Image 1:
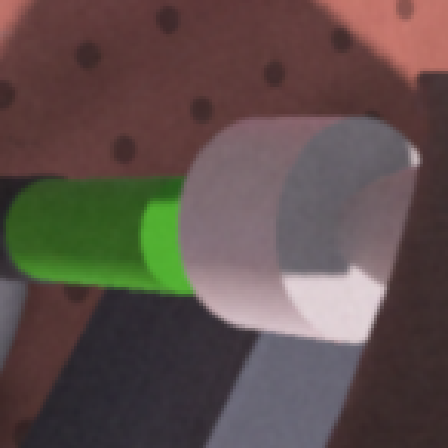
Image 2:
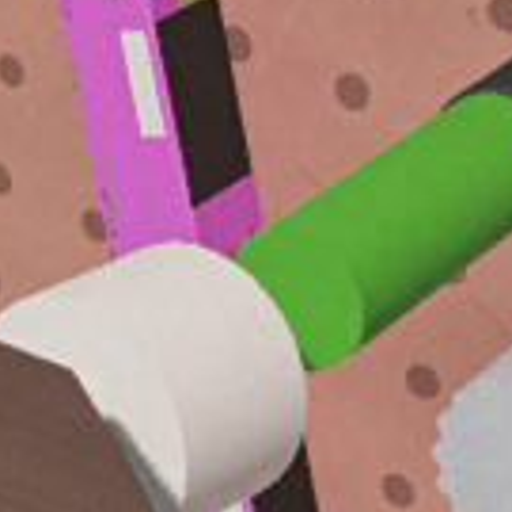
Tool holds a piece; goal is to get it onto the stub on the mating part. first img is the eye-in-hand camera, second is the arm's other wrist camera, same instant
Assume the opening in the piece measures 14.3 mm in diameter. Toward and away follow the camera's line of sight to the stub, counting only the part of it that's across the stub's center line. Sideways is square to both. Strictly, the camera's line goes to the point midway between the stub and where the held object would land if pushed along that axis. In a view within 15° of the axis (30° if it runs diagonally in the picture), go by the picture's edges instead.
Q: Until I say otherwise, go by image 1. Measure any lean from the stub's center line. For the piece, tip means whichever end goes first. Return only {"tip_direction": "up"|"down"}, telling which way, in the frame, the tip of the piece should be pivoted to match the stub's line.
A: {"tip_direction": "down"}

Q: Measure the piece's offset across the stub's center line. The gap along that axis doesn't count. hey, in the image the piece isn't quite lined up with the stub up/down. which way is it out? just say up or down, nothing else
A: up

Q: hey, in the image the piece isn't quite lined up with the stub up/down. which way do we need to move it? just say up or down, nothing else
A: down

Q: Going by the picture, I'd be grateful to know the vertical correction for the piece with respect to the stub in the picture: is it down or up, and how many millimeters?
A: Down, 2 mm

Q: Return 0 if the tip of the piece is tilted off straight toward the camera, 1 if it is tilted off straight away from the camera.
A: 0

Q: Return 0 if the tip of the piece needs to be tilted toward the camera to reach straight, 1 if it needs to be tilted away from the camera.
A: 1
